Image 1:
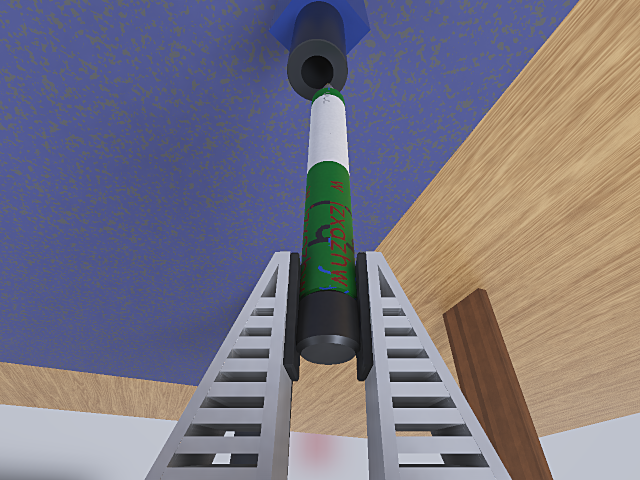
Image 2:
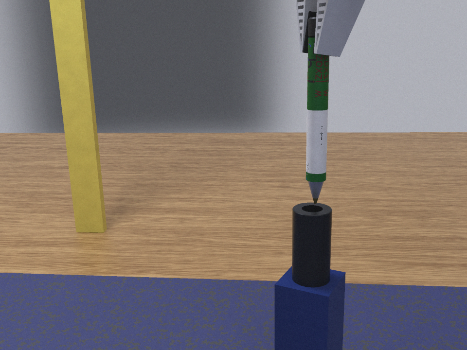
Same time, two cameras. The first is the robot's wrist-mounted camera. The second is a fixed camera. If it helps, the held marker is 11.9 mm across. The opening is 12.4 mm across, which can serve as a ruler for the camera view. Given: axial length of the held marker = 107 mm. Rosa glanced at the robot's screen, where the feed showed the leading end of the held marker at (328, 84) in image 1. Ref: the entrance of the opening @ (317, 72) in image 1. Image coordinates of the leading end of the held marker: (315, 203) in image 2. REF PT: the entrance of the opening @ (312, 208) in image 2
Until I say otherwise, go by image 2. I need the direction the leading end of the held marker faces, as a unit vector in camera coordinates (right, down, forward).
[0.02, 0.96, 0.27]
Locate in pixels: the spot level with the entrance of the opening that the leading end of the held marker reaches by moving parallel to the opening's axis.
(315, 205)
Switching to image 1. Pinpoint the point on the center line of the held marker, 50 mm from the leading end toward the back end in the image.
(328, 163)
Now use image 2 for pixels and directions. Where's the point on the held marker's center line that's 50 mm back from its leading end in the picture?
(317, 121)
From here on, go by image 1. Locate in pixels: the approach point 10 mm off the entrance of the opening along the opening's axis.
(316, 84)
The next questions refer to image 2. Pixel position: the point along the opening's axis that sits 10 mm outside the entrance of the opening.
(312, 192)
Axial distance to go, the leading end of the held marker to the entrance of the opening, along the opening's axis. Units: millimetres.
1.3 mm
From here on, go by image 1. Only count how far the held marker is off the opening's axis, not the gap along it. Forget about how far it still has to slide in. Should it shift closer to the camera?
Yes
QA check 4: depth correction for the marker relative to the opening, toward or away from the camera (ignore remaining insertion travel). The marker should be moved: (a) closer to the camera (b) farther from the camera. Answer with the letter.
a
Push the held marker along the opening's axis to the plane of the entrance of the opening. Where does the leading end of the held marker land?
(328, 83)
